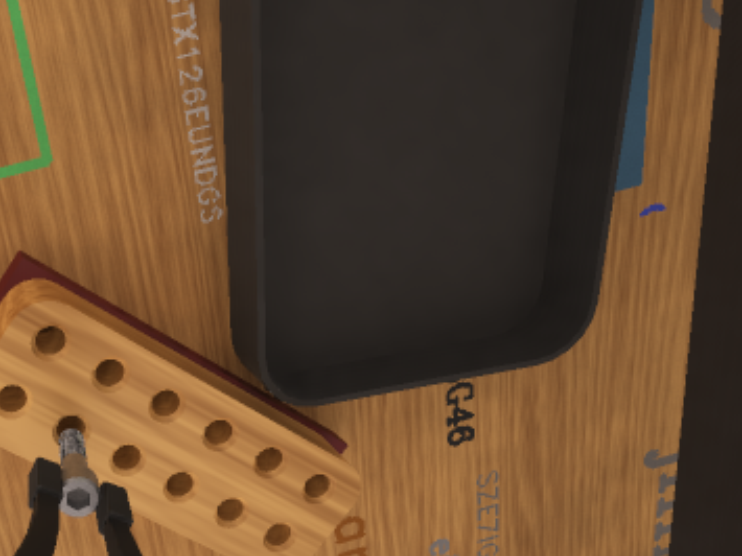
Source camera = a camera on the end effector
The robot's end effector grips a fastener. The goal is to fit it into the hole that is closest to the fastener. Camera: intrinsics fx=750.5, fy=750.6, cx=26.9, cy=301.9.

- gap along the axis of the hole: 3 mm
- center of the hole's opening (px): (71, 431)
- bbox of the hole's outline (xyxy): [57, 418, 86, 444]
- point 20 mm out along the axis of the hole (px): (84, 464)

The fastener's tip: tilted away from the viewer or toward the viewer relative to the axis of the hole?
away

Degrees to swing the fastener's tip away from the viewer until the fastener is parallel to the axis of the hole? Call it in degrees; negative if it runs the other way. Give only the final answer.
-5

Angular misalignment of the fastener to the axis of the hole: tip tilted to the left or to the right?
right

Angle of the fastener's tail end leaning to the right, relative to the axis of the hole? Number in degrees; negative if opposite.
-6
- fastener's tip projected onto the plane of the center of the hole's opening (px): (69, 435)
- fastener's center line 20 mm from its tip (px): (75, 471)
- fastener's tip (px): (71, 439)
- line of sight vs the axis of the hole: 31°
